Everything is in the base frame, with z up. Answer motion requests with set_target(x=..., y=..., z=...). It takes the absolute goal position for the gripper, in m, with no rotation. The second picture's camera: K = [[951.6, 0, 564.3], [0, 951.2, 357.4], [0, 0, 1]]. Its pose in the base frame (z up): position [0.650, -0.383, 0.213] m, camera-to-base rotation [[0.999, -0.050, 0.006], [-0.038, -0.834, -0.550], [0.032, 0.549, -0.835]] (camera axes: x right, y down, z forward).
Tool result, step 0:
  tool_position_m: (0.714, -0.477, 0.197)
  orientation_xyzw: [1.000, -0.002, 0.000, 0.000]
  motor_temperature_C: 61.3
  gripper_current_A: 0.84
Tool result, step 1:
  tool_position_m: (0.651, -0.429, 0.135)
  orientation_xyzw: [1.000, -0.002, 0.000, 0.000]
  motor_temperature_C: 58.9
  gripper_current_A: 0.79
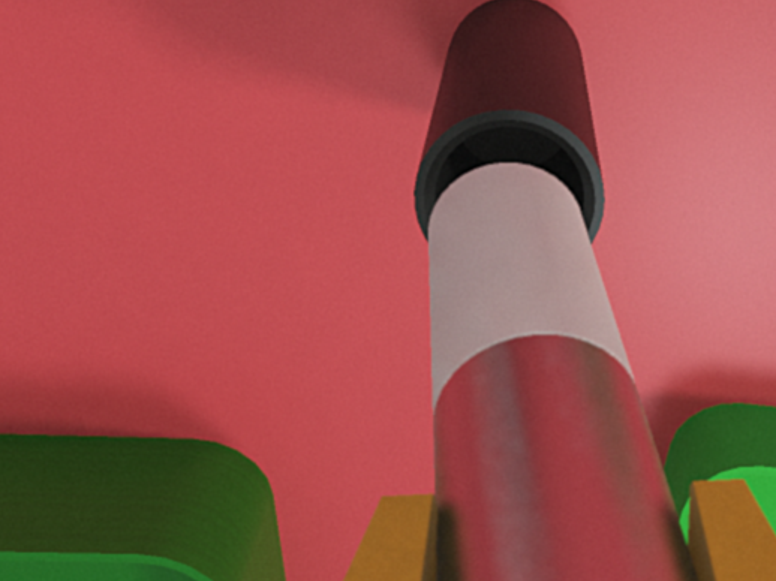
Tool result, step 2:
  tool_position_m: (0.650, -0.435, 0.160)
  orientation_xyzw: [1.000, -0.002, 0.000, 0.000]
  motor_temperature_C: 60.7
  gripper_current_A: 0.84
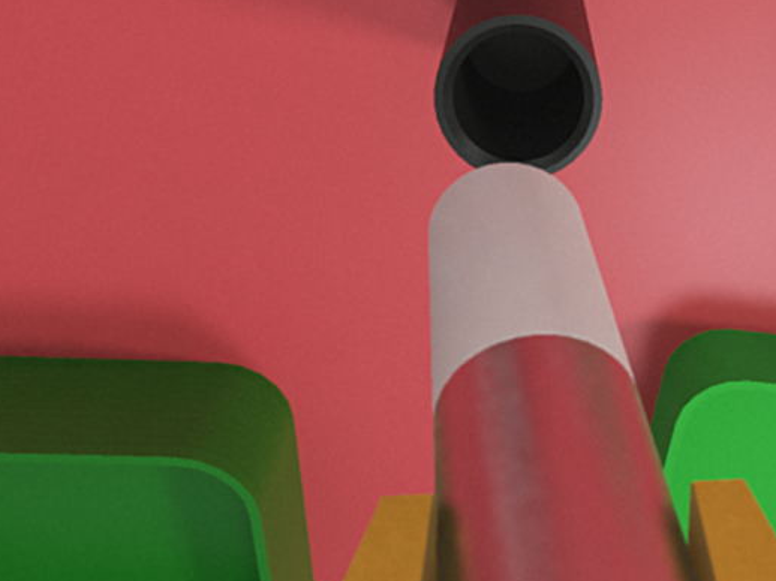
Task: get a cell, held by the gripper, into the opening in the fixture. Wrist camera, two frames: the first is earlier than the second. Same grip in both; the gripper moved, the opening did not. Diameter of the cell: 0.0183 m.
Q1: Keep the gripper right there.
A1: set_target(x=0.650, y=-0.435, z=0.160)
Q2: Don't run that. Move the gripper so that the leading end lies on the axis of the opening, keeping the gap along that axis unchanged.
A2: set_target(x=0.651, y=-0.434, z=0.160)
